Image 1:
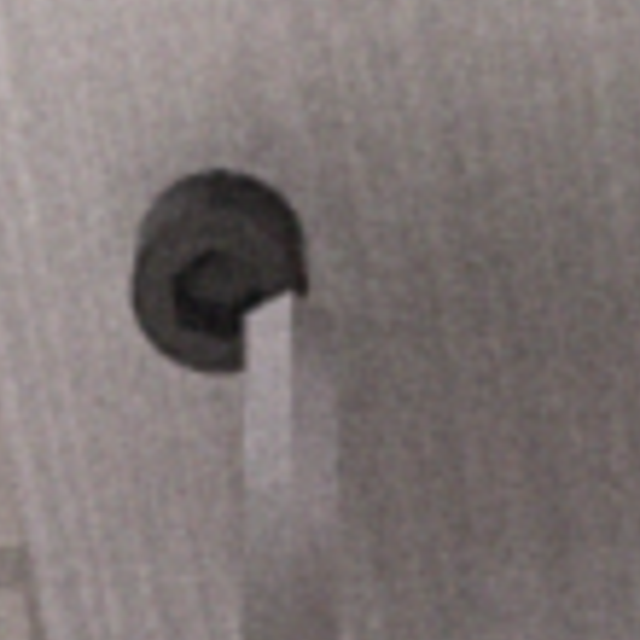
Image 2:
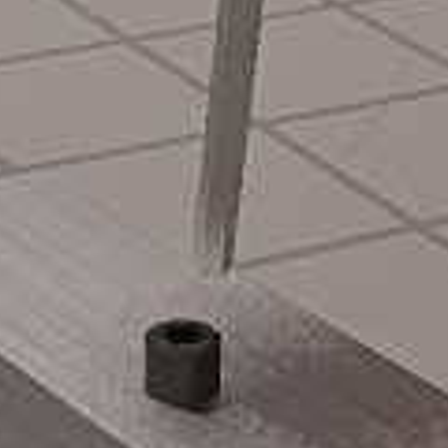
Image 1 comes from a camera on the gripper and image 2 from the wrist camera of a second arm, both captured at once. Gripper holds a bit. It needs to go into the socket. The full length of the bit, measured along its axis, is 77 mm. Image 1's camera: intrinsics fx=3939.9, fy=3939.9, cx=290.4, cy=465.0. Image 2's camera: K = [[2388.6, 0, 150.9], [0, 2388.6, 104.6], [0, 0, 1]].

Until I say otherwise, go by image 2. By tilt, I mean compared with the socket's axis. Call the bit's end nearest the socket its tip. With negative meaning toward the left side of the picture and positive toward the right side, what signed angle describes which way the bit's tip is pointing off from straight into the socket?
-4°
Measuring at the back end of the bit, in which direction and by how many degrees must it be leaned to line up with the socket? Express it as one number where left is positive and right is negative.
+4°
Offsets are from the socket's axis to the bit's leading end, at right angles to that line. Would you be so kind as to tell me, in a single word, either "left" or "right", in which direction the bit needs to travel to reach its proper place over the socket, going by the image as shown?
left
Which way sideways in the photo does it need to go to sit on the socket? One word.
left
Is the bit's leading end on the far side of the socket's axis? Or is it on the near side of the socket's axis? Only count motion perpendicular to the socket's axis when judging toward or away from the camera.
far side
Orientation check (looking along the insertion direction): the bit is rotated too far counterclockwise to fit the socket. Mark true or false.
False
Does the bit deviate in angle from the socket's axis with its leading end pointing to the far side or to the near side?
far side
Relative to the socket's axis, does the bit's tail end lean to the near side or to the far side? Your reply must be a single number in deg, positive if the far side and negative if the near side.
-7
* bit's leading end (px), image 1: [290, 334]
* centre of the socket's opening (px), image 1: [218, 295]
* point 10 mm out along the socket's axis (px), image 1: [215, 367]
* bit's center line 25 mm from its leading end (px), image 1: [290, 614]
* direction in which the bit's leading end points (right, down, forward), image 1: [0.00, -0.50, 0.87]
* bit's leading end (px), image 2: [210, 268]
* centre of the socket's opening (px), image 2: [183, 335]
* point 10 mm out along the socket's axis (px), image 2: [186, 253]
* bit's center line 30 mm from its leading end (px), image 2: [238, 27]
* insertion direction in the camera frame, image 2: [-0.02, 0.93, 0.37]
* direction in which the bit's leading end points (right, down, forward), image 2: [-0.08, 0.88, 0.47]
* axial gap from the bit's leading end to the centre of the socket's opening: 7.3 mm
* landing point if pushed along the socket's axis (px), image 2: [208, 326]
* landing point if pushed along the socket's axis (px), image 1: [290, 282]
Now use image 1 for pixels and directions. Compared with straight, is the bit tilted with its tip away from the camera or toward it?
It's tilted with its tip toward the camera.
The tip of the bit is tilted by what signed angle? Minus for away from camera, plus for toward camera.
+8°
